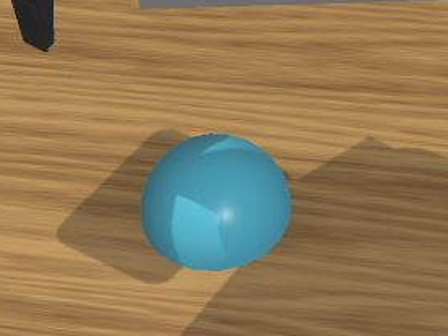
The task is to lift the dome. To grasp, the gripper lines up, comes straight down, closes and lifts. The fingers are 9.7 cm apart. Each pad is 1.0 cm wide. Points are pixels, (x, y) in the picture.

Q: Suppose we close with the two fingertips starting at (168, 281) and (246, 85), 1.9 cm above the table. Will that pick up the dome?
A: No
